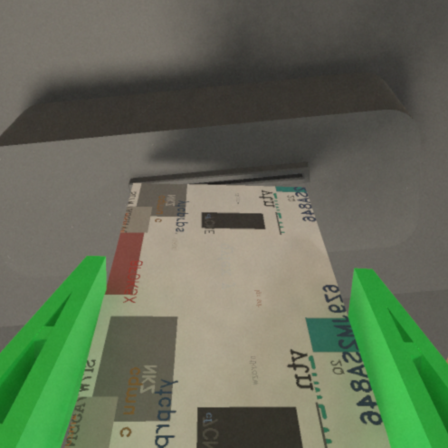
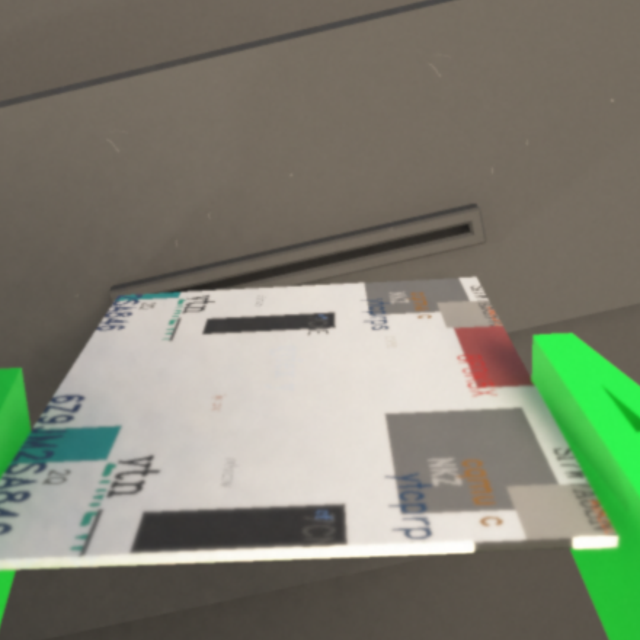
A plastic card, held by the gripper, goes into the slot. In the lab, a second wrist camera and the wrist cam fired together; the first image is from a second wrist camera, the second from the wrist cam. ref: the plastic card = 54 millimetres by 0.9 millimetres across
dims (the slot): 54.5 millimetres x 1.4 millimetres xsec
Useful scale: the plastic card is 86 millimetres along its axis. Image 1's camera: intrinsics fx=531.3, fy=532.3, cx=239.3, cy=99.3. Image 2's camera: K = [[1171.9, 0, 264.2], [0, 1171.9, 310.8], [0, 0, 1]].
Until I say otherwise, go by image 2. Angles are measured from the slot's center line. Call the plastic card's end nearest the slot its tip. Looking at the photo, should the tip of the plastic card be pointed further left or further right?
It should be pointed further left.
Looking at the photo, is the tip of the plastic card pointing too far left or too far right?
It's pointing too far right.
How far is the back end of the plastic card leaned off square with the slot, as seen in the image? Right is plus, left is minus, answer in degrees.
-3°
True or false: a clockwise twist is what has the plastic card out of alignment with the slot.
True
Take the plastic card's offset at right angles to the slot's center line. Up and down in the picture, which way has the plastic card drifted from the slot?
Down
